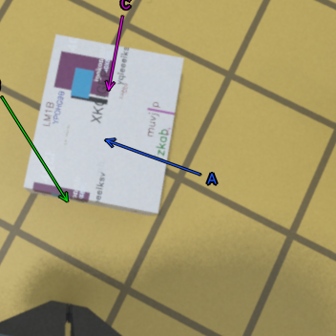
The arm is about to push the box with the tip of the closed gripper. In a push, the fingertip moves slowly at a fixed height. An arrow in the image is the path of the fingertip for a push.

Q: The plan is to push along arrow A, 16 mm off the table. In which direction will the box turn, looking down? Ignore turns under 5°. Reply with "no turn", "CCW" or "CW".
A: CW
